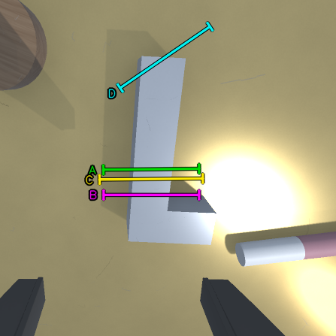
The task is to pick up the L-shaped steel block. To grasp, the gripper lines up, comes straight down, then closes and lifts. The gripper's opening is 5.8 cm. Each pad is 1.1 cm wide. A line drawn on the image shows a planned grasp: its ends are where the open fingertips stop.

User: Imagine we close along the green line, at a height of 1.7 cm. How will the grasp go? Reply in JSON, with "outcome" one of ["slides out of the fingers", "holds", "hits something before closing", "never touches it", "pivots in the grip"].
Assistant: {"outcome": "holds"}
